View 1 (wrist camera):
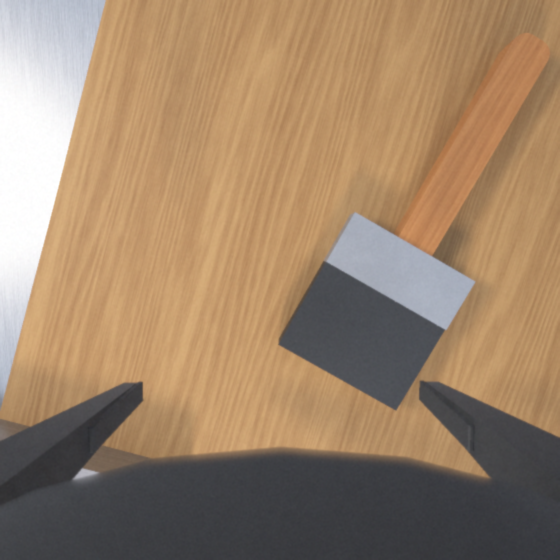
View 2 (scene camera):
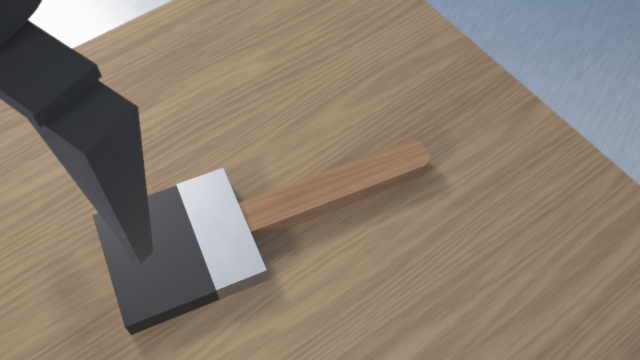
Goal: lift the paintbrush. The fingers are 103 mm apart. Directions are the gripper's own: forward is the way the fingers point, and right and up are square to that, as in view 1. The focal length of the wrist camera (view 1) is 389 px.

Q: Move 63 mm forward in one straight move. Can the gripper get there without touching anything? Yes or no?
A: No
